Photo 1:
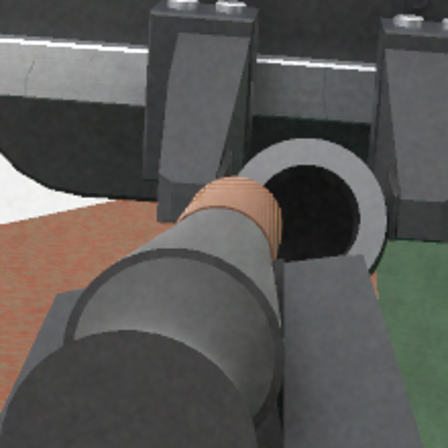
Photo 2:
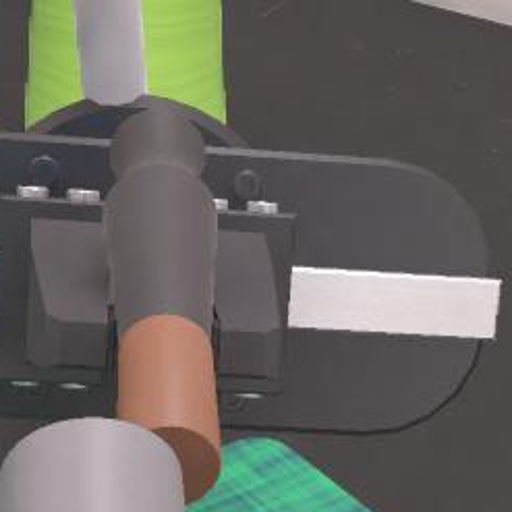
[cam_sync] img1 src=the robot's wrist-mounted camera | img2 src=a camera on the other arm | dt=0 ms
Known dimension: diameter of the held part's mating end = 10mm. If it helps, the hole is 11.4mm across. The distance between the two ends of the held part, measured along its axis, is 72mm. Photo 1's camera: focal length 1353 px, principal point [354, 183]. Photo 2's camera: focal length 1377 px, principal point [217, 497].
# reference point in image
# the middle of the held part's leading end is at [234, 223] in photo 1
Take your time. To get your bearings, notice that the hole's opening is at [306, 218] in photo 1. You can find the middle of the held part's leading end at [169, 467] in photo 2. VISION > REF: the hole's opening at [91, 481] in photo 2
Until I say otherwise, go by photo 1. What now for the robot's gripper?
Swing the held part's rear end 12 deg toward the top of the picture, pivoting on its leading end. Shift the held part 7 mm to the right and 1 mm toward the top of the picture. Then guide it straight in.
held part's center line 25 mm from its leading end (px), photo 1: [212, 271]
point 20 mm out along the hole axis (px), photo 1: [307, 209]
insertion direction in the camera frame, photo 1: [-0.04, 0.07, 1.00]
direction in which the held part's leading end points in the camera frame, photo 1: [-0.01, -0.13, 0.99]
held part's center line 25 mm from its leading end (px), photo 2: [164, 332]
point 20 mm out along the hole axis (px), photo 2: [86, 337]
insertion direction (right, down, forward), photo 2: [0.08, 0.75, -0.66]
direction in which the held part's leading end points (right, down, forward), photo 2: [0.05, 0.61, -0.79]
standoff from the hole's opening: 2 mm
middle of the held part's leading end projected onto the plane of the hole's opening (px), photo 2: [170, 479]
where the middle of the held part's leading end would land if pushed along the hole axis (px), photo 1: [235, 224]
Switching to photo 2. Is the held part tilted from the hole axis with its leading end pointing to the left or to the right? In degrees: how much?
left, 2 deg
